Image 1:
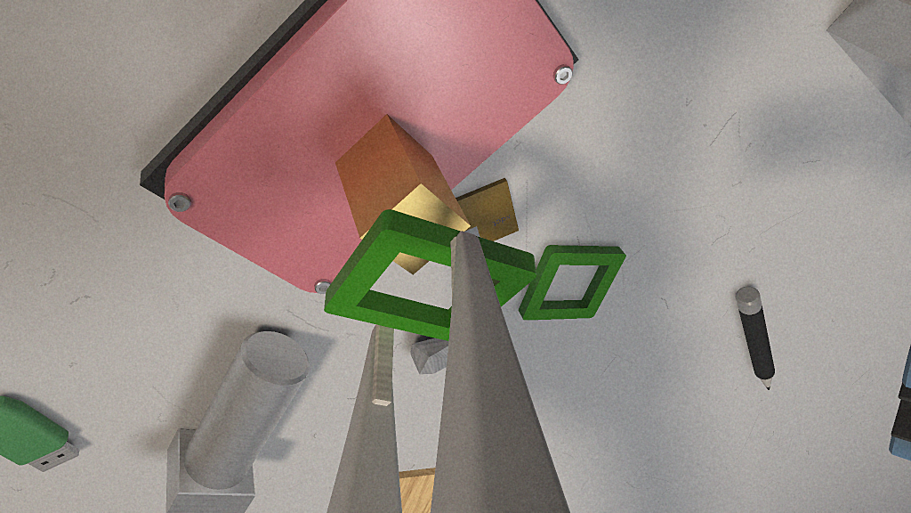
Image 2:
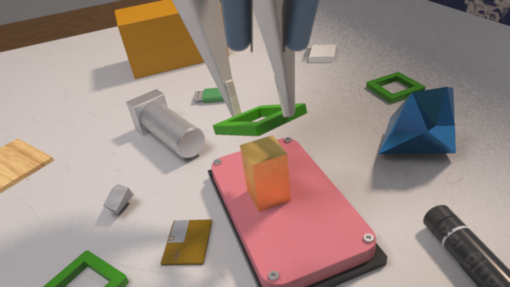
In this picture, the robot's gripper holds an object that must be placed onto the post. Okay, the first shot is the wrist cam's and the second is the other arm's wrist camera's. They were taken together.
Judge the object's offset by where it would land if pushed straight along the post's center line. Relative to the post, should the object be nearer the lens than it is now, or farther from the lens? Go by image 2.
Nearer
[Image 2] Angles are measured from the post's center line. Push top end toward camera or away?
toward
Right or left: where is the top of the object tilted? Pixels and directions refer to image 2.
left
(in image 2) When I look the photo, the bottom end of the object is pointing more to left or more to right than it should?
right
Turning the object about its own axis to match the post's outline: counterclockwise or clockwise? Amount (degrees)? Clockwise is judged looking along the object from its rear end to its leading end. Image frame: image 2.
25° clockwise
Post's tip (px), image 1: (416, 231)
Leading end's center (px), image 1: (426, 274)
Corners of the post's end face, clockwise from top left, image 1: (359, 238), (421, 183), (470, 225), (413, 275)
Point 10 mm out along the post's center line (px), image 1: (428, 257)
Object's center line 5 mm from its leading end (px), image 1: (426, 293)
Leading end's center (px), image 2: (260, 124)
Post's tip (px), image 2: (262, 149)
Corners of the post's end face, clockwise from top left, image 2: (239, 145), (272, 134), (287, 153), (252, 165)
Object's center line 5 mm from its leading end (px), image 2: (258, 114)
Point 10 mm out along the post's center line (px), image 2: (261, 133)
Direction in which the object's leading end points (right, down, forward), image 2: [0.24, 0.93, 0.26]
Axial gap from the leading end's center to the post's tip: 15.0 mm
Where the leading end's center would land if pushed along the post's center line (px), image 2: (263, 147)
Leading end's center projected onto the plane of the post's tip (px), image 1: (409, 234)
